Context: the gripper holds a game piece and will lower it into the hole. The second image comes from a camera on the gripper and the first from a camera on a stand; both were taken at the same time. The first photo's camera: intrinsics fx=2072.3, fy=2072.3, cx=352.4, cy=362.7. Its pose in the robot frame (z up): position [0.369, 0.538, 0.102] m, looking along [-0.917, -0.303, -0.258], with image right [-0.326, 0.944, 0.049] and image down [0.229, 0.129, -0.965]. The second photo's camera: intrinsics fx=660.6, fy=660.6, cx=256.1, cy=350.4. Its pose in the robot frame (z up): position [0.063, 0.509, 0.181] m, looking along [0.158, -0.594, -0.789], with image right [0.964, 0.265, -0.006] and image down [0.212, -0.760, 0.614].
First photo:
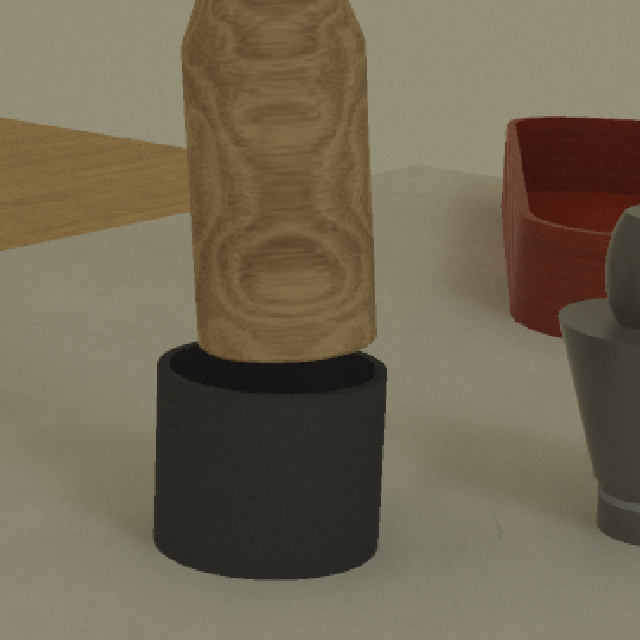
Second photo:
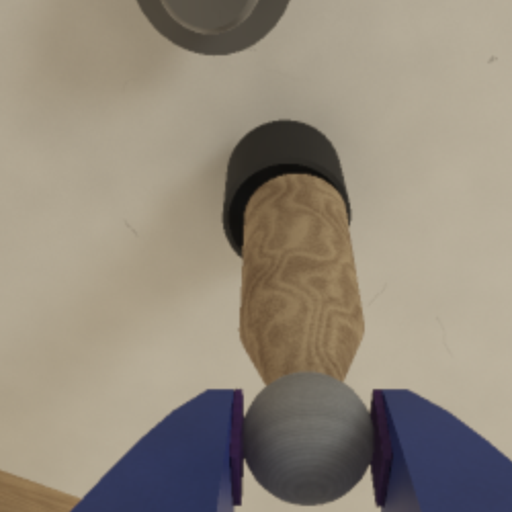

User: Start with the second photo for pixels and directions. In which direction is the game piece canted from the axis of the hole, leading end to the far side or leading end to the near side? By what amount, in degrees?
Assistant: 5.1° to the near side
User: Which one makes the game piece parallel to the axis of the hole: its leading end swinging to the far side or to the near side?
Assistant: far side
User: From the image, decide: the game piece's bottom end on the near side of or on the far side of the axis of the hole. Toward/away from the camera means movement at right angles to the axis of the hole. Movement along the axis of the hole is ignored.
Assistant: near side
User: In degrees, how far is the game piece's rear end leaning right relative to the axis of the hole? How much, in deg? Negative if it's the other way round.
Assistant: -1.0
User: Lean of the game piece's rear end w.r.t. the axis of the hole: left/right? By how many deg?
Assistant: 1.0° left
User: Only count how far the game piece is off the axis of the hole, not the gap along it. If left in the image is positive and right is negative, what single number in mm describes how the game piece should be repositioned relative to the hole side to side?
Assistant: +2.3 mm
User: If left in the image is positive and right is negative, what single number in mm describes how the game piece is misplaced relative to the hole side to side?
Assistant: -2.3 mm
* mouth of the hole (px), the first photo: [273, 365]
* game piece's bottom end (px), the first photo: [287, 341]
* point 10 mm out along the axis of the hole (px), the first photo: [275, 299]
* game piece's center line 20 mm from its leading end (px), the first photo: [281, 207]
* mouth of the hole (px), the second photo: [286, 219]
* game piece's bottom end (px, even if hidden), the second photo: [295, 219]
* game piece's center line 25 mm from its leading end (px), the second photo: [298, 277]
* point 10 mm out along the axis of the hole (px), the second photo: [287, 237]
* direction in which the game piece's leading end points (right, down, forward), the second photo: [0.01, -0.68, 0.73]
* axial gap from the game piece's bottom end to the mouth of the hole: 4.3 mm
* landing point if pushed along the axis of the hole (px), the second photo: [294, 211]
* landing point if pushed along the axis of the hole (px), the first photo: [286, 370]
